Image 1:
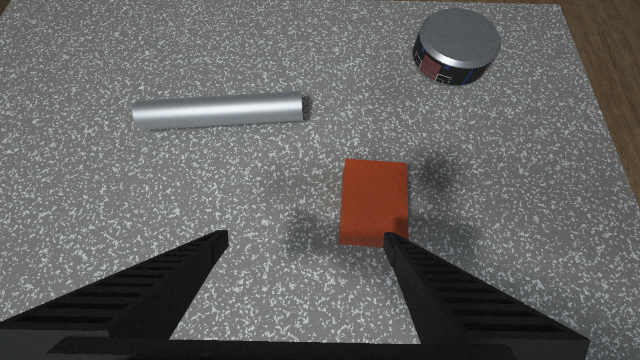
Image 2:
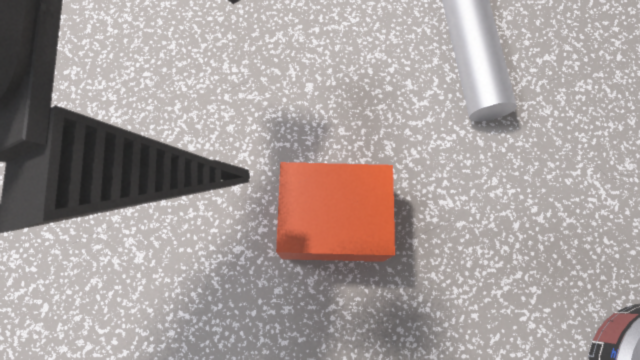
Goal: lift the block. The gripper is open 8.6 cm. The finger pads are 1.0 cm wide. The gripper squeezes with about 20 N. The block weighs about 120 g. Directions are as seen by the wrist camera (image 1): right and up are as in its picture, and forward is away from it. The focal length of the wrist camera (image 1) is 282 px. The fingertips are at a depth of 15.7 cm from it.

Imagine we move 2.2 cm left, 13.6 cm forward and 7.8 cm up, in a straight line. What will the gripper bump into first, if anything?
The block

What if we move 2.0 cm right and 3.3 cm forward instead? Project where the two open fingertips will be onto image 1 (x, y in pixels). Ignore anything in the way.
[273, 227] and [401, 229]

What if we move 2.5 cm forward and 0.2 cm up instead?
[241, 227] and [374, 229]

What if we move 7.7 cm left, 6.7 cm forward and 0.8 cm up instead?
[158, 209] and [266, 211]

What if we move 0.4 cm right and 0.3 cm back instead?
[233, 238] and [391, 241]

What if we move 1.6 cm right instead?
[257, 237] and [412, 240]

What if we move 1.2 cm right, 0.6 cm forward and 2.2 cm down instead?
[252, 273] and [401, 276]

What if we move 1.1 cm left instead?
[209, 237] and [364, 240]
